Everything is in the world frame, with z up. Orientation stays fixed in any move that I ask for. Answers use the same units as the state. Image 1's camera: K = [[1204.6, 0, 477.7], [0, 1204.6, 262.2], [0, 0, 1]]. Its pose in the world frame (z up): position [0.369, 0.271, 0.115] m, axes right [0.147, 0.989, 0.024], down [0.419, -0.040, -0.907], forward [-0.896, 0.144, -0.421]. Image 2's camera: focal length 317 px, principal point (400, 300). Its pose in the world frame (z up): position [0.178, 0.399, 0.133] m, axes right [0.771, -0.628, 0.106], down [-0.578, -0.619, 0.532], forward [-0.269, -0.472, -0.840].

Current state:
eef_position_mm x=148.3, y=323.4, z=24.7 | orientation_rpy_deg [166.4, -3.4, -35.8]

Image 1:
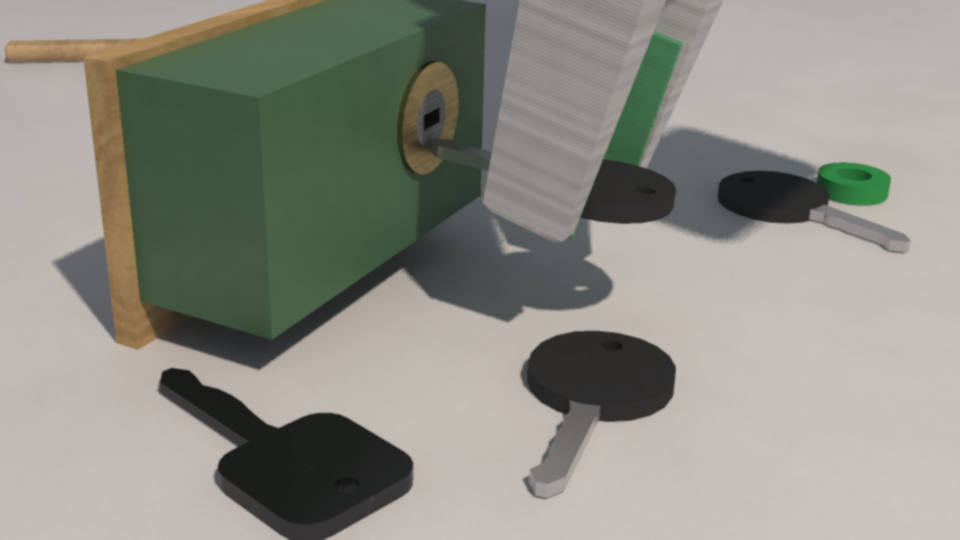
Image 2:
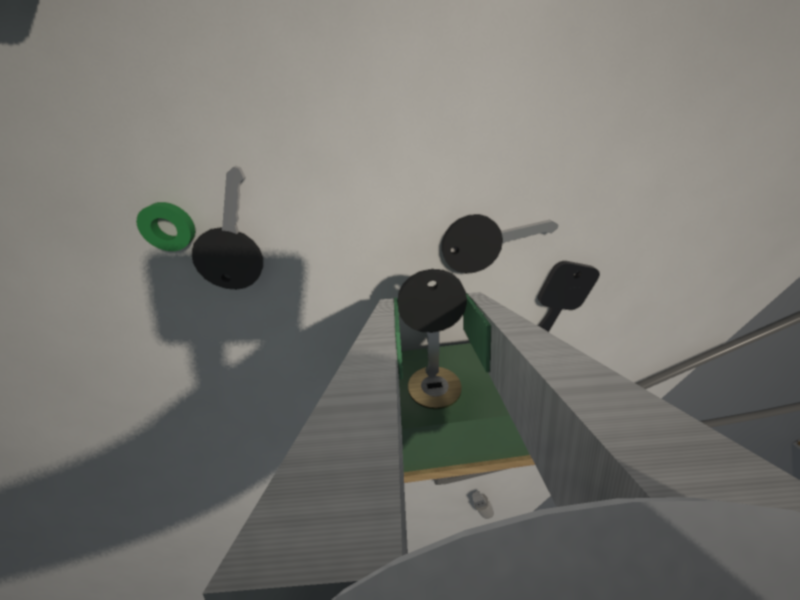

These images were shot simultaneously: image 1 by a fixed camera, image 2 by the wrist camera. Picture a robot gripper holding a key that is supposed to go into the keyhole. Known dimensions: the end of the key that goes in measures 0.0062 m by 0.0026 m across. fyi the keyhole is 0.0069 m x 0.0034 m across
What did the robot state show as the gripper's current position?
x=148.3, y=323.4, z=24.7
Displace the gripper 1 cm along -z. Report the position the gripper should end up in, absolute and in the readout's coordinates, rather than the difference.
x=148.3, y=323.4, z=14.7
